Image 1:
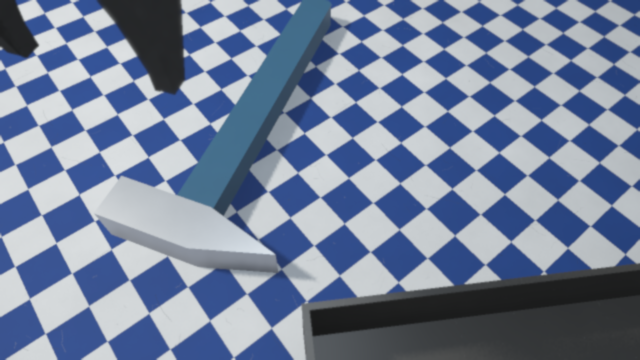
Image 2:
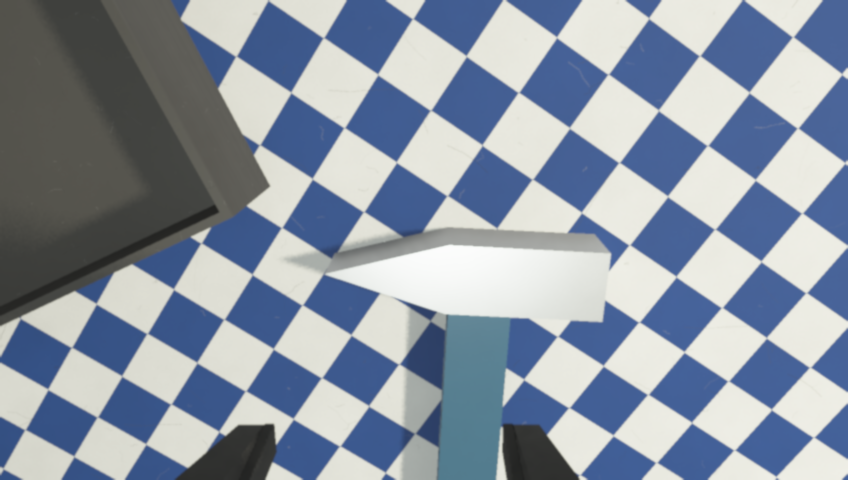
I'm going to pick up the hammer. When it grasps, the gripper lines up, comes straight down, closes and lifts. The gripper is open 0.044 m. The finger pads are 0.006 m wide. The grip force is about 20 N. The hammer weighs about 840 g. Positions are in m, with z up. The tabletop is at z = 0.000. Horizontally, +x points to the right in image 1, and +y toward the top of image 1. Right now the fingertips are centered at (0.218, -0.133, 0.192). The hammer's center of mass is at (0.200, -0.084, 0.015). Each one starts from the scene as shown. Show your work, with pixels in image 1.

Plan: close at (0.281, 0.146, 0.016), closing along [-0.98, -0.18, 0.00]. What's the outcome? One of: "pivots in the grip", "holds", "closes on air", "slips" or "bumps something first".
Open fingertips: (287, 7) and (331, 2)
Their height above the table: 0.016 m
Way in: clear.
The fingers overlap it by 0.008 m from their tips.
They meet a corner or a slope.
That's too steep for friction to hold.
Answer: slips

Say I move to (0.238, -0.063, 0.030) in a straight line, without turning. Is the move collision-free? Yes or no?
Path of the gripper's tip: (95, 68) to (245, 172)
Height above the table: 0.192 m to 0.030 m
Nothing is in the way.
Answer: Yes

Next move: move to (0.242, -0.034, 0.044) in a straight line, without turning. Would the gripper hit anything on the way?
Path of the gripper's tip: (95, 68) to (252, 127)
Height above the table: 0.192 m to 0.044 m
Nothing is in the way.
Answer: No.
